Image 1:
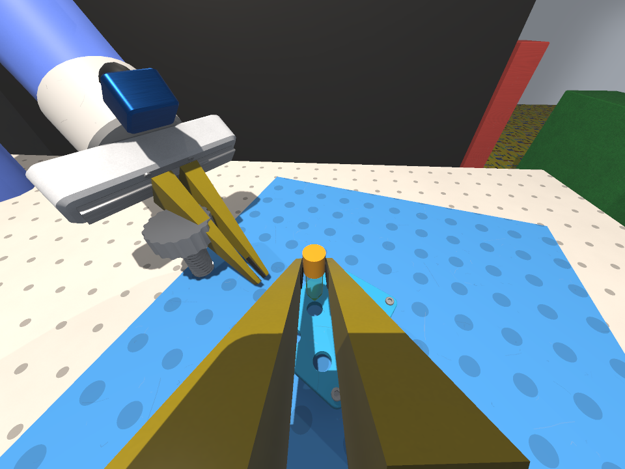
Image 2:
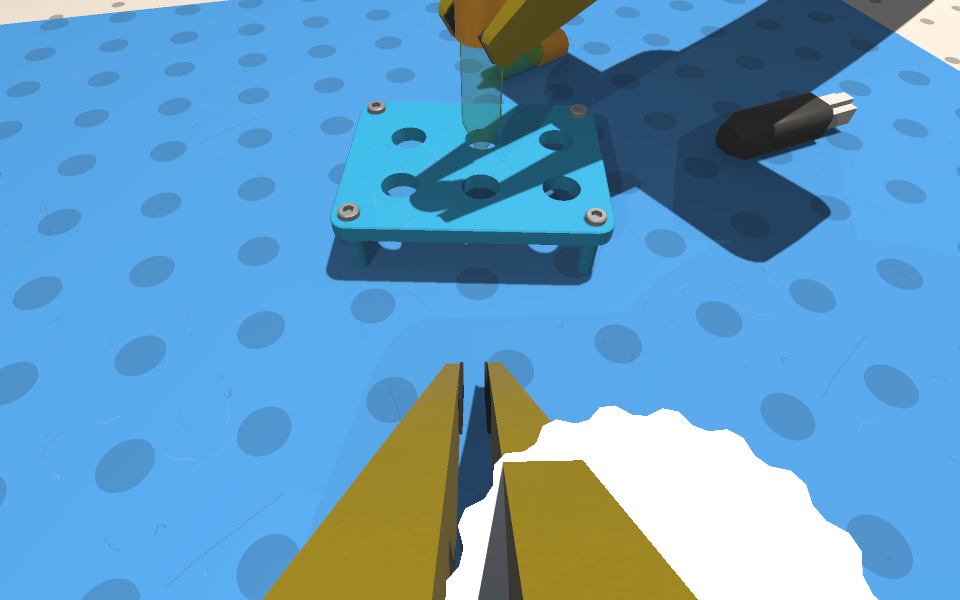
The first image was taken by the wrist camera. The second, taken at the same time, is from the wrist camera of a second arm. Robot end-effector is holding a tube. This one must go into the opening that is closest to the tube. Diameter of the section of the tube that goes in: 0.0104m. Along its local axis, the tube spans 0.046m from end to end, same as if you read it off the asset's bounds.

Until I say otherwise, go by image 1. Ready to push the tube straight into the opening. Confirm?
Yes. It's lined up and straight, so guide it straight in.
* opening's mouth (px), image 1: (314, 308)
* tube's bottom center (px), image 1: (314, 299)
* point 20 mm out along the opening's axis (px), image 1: (314, 293)
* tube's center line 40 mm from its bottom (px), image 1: (314, 260)
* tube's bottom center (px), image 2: (481, 149)
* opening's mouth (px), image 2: (480, 186)
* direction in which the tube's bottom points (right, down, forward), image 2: [0.00, 0.63, 0.78]
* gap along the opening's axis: 12.9 mm
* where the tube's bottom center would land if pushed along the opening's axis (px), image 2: (480, 186)
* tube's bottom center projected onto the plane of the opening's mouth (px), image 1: (314, 308)
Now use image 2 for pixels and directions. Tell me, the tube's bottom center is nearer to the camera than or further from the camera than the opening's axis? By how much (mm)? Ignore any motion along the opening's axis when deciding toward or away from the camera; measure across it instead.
0.0 mm
